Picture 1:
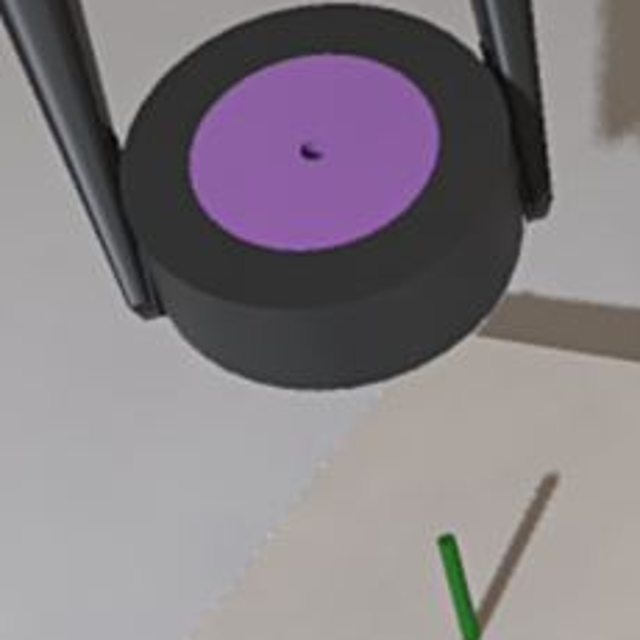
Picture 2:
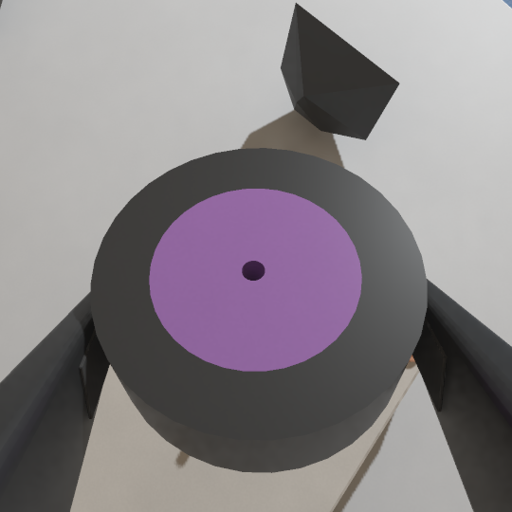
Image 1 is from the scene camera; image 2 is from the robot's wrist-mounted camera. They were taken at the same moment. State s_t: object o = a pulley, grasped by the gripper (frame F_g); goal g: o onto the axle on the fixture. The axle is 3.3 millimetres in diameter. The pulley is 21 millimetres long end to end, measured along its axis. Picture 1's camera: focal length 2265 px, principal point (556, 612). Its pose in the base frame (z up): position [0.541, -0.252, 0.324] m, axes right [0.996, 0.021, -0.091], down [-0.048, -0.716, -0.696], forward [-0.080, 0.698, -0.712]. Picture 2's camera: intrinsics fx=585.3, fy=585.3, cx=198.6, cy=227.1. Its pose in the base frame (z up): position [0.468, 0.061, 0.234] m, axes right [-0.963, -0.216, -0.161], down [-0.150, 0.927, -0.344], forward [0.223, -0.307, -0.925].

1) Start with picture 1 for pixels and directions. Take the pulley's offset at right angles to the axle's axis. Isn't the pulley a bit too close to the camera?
No
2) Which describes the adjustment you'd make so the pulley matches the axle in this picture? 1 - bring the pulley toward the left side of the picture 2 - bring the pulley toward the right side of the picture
2
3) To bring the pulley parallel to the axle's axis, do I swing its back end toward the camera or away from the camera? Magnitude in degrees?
away, 17.4°
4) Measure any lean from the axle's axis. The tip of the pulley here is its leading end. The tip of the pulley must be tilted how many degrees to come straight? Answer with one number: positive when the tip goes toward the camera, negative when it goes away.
+17.4°
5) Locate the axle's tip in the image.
(446, 539)
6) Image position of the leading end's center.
(338, 239)
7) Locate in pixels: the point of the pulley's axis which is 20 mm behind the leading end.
(315, 156)
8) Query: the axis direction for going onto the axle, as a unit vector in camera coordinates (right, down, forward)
[0.16, 0.71, 0.68]
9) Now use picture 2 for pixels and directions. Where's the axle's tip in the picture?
(242, 334)
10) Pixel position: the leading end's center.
(255, 323)
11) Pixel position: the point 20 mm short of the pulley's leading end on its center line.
(253, 274)
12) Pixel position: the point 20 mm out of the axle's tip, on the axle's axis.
(240, 325)
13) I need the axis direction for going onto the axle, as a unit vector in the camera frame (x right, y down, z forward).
[0.10, 0.30, 0.95]
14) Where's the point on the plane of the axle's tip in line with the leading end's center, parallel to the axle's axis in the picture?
(257, 353)
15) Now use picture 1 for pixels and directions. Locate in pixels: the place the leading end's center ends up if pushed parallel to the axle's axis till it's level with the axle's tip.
(416, 525)
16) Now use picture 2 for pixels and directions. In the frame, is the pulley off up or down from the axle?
down
